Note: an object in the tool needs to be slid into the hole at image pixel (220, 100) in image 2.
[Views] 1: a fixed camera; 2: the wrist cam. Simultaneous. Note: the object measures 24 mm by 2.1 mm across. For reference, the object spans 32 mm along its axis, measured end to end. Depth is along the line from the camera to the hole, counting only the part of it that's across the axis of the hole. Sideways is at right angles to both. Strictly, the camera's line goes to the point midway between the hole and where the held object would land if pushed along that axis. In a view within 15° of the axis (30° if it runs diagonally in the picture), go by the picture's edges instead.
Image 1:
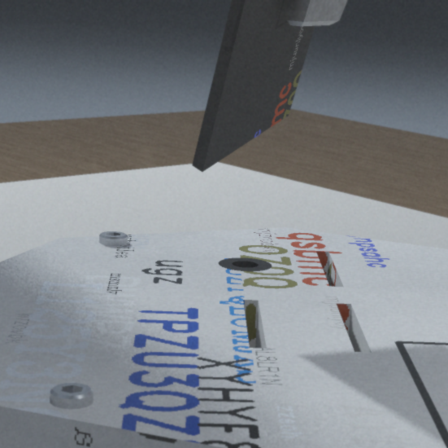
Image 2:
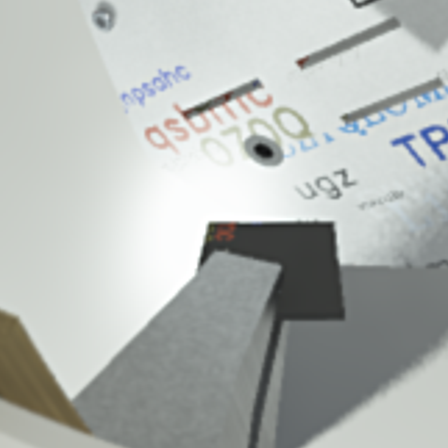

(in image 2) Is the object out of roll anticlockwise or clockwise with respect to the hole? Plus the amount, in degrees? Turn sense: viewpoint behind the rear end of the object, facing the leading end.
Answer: 35° clockwise
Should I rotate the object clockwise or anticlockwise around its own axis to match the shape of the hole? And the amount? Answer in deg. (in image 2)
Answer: 35° anticlockwise
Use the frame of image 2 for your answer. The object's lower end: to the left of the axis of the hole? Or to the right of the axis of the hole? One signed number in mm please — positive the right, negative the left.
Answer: +20.1
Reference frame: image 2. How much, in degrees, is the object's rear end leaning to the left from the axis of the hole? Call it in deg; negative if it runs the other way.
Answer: -5
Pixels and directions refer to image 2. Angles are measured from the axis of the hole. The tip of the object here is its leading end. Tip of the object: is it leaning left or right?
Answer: Left.
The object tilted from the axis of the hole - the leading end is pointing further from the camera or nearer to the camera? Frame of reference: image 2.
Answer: Further
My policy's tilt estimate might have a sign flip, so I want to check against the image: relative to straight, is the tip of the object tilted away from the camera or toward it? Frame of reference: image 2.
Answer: The tip is tilted away from the camera.
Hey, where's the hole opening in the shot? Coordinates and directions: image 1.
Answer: (329, 268)
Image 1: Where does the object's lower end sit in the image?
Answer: (241, 140)
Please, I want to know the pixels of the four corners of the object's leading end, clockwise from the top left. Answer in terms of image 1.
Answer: (191, 166), (278, 110), (288, 116), (202, 173)
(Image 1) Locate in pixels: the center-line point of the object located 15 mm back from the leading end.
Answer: (262, 64)
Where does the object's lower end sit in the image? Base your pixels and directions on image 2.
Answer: (271, 225)
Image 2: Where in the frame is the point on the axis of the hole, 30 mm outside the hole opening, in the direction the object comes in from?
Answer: (160, 200)
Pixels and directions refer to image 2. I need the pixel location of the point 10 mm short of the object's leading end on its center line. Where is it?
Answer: (269, 250)
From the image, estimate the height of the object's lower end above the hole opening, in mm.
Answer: 23.4
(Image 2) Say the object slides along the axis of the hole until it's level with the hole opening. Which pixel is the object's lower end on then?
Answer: (306, 144)
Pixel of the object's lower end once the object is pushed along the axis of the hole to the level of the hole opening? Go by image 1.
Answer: (234, 280)
